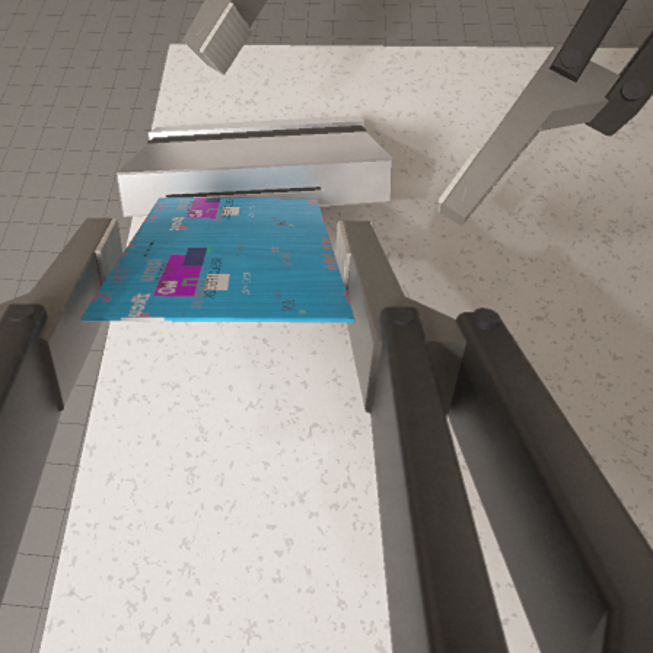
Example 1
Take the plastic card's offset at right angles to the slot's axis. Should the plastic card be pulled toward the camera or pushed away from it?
pulled

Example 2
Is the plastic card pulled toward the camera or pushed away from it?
pushed

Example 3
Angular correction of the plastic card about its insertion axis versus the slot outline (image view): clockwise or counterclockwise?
counterclockwise

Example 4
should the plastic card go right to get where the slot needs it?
yes

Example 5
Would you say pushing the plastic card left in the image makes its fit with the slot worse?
Yes

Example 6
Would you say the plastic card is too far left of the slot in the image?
Yes
